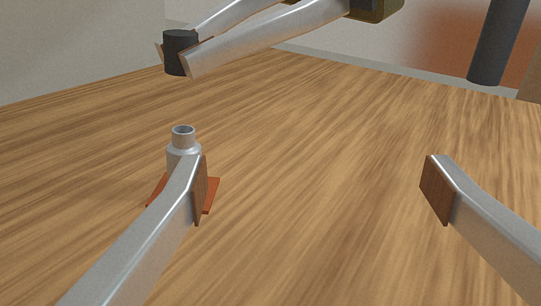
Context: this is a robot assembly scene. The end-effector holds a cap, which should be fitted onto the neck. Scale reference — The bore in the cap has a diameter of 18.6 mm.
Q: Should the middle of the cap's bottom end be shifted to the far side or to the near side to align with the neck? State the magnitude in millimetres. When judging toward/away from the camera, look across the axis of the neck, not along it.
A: 0.1 mm to the near side
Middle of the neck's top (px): [183, 129]
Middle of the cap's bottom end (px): [181, 71]
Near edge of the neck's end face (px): [183, 134]
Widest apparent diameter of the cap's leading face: 34 px
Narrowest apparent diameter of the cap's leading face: 10 px
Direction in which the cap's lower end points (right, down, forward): [-0.08, 0.88, 0.47]
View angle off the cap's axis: 74 degrees
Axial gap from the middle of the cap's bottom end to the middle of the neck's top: 43.1 mm
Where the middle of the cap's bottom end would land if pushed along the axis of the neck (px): [183, 129]
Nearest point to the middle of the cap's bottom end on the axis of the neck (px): [181, 71]
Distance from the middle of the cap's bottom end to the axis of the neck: 0.2 mm
